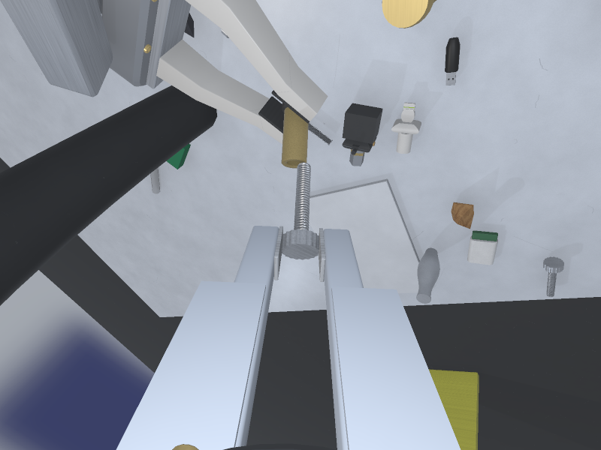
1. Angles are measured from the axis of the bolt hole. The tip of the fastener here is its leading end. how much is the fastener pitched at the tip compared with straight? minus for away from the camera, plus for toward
-17°
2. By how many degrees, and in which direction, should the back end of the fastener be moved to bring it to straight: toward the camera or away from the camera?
17°, away from the camera
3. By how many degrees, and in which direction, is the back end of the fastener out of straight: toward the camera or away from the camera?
17°, toward the camera
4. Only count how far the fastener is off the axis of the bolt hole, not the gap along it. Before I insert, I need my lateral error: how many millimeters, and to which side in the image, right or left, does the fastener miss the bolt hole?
5.9 mm, right
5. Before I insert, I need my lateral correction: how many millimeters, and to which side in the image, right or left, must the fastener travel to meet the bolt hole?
5.9 mm, left
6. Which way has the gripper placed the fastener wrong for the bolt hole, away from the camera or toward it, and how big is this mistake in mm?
Toward the camera, 3.2 mm.
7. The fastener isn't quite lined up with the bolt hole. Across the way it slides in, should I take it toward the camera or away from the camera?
away
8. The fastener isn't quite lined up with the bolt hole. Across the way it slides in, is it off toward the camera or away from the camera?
toward
